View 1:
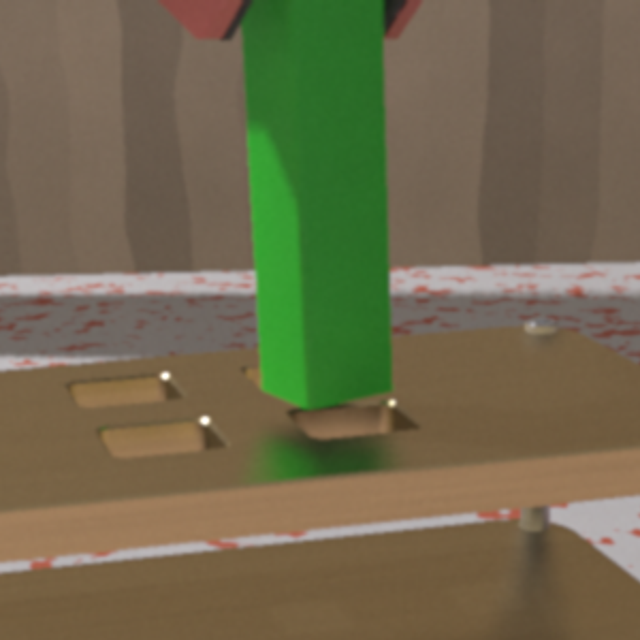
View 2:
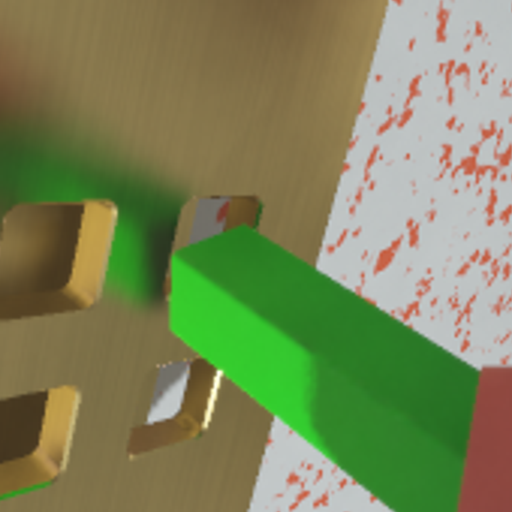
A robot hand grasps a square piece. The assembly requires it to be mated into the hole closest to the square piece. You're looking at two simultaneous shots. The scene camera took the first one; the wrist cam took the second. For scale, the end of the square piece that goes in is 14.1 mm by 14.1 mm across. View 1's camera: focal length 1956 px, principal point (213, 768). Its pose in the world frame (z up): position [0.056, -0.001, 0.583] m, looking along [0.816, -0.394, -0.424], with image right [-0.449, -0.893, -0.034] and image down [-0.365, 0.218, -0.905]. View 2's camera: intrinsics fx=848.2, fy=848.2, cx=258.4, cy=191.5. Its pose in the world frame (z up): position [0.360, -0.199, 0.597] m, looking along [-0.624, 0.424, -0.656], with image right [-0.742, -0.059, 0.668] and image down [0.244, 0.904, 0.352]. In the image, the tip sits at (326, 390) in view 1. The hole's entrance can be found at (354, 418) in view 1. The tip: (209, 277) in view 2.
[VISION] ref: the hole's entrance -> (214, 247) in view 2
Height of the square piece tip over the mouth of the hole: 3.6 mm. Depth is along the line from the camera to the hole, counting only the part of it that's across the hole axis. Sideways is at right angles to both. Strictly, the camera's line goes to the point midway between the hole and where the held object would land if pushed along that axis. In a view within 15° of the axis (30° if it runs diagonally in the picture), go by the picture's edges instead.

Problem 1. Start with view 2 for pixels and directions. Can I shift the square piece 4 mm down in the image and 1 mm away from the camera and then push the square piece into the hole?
Not yet. That move goes the wrong way. Twist the square piece 14.8 degrees clockwise, as seen from its rear end. Move the square piece 4 mm up in the image and 1 mm away from the camera. Then push it straight in.
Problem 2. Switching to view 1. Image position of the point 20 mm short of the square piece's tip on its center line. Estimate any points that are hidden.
(320, 245)
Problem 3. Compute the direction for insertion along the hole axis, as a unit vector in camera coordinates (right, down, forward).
[0.03, 0.91, 0.42]
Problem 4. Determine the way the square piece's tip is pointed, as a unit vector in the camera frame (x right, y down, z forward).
[0.07, 0.90, 0.44]
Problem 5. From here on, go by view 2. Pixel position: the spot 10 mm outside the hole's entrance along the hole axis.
(258, 275)
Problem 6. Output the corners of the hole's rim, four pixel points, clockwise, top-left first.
(185, 200), (263, 197), (240, 289), (163, 300)
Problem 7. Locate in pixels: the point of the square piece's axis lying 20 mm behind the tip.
(305, 346)
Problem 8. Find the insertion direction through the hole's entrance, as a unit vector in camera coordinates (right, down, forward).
[-0.67, -0.35, 0.66]
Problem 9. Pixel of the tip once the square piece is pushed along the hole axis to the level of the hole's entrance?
(194, 267)
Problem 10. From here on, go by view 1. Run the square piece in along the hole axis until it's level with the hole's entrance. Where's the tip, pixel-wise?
(327, 415)
